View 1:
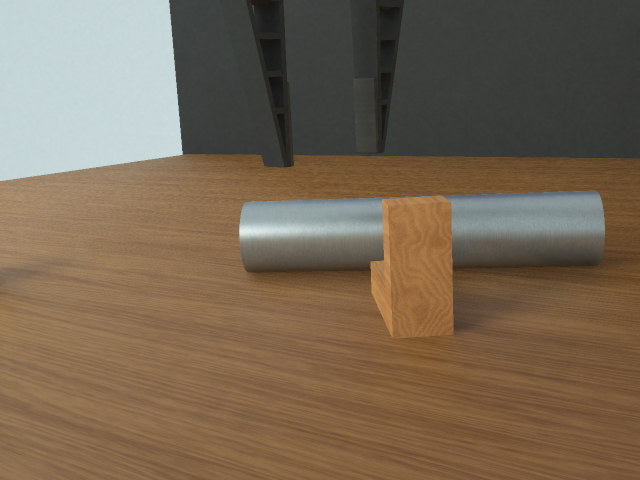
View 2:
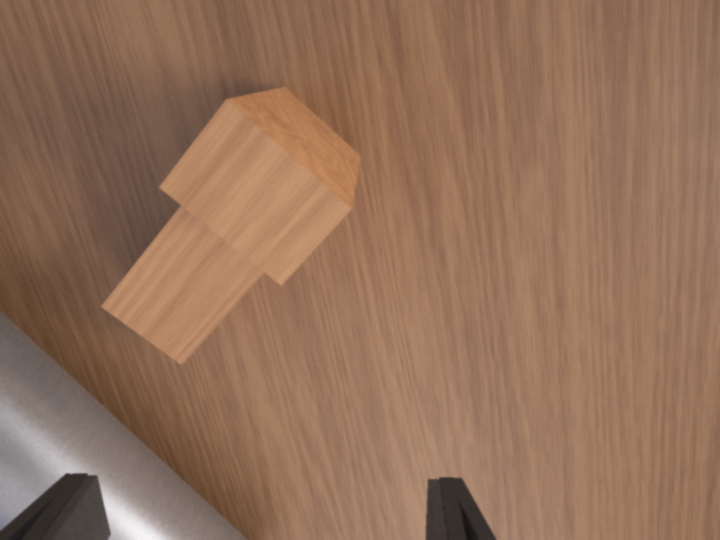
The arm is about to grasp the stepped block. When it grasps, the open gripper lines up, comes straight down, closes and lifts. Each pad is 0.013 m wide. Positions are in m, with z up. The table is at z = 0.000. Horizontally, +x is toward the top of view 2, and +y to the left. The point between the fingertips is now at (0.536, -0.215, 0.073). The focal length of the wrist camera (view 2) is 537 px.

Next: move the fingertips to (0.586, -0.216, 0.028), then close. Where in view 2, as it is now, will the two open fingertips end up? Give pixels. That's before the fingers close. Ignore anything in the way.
(170, 165) and (423, 163)

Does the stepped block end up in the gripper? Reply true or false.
true

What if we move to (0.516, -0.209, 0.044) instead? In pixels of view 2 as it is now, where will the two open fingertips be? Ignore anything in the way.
(155, 476) and (388, 479)

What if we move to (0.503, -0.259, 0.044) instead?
(365, 520) and (596, 523)
